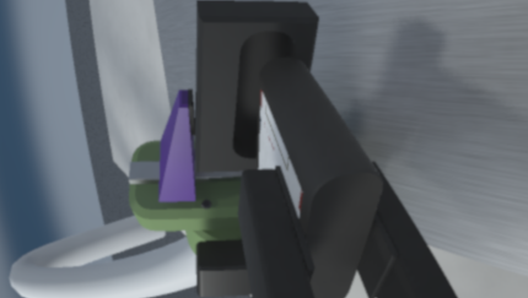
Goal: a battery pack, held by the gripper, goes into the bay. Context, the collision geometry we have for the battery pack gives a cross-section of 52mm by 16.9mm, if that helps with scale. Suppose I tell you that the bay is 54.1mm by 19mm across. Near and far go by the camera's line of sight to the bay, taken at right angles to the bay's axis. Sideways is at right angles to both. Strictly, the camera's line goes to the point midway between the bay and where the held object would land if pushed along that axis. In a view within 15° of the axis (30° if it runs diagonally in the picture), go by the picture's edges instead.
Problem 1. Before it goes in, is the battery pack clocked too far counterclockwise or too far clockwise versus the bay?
counterclockwise
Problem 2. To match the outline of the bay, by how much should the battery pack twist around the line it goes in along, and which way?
Clockwise, 4°.
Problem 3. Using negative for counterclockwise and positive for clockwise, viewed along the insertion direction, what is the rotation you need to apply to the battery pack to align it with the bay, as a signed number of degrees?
+4°
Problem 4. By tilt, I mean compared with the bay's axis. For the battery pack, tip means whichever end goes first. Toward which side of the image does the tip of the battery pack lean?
Left
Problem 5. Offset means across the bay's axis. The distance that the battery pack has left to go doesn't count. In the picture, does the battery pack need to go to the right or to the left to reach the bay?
It needs to go to the left.
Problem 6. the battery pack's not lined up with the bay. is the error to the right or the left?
to the right
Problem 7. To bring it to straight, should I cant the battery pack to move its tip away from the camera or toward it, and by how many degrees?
Tip toward the camera, 6°
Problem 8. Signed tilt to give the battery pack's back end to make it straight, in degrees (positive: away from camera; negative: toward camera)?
+6°
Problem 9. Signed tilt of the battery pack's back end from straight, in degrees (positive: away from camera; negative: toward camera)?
-6°
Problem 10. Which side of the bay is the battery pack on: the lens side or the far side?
the far side
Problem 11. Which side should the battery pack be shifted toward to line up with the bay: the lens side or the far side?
the lens side
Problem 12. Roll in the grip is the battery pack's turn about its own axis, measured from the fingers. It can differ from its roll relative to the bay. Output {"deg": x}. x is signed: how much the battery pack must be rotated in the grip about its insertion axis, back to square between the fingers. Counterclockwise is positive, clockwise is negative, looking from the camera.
{"deg": -4}
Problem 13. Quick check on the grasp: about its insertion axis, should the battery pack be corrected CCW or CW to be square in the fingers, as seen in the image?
CW
